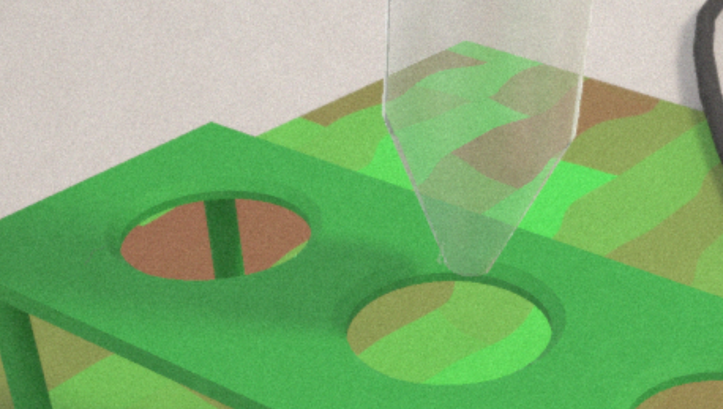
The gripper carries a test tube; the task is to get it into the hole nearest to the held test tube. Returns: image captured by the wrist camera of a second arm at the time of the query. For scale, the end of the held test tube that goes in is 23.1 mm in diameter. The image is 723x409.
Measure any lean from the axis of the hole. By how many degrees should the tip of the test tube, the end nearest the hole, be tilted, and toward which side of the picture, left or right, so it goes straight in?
4° to the right

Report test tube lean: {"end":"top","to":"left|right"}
{"end":"top","to":"right"}

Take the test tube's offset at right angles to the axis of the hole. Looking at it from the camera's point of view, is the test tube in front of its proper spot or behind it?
behind

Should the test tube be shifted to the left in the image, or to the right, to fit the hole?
It should be shifted to the left.

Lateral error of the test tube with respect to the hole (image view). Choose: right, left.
Right

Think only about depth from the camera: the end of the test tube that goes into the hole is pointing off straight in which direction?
Away from the camera
